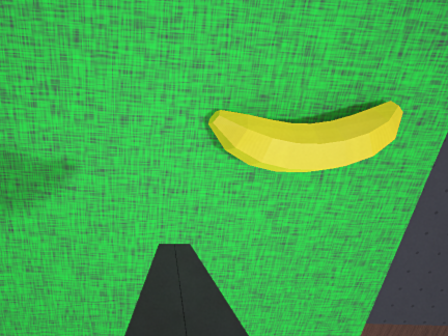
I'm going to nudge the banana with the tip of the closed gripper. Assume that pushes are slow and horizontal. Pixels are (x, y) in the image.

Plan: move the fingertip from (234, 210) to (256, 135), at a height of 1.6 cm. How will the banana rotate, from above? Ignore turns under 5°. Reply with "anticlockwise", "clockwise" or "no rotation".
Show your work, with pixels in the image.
In the image, it goes mostly up.
The center of mass is at (307, 141).
The push's line passes left of the center of mass.
Pushing up, left of the center of mass, turns it clockwise.
Answer: clockwise
